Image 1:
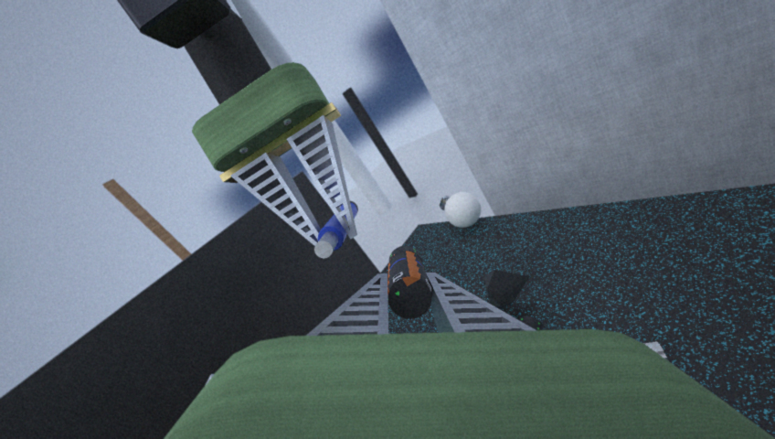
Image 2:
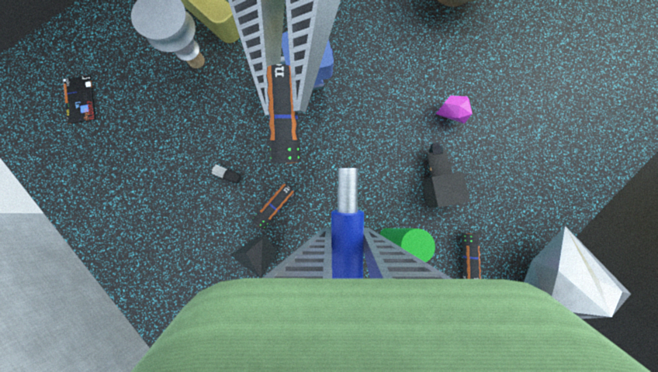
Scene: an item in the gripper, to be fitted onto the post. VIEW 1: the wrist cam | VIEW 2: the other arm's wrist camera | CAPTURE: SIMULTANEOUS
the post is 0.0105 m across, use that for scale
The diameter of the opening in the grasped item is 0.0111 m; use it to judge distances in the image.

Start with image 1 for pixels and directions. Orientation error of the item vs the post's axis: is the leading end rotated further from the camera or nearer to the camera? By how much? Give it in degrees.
further, 5.4 degrees

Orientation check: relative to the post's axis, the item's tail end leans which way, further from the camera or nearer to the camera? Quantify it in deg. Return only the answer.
nearer, 5.4 degrees

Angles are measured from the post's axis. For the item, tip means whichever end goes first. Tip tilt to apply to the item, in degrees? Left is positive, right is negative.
+3.2°
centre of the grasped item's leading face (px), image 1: (405, 261)
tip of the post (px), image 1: (323, 249)
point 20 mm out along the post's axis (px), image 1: (315, 261)
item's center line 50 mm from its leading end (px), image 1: (409, 292)
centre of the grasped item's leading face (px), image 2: (285, 162)
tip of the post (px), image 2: (347, 168)
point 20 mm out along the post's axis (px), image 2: (348, 129)
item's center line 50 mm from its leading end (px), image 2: (282, 79)
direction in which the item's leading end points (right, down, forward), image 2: [0.02, 0.99, 0.16]
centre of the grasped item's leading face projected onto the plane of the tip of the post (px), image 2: (285, 168)
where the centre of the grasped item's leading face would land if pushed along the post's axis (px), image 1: (404, 259)

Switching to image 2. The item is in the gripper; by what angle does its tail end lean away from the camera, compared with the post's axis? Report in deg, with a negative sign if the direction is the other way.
-6.0

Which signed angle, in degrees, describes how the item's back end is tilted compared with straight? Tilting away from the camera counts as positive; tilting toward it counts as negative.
-6.0°

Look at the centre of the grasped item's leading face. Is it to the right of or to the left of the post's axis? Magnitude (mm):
left, 35.3 mm

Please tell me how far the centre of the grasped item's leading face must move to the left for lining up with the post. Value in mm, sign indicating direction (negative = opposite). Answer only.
-35.3
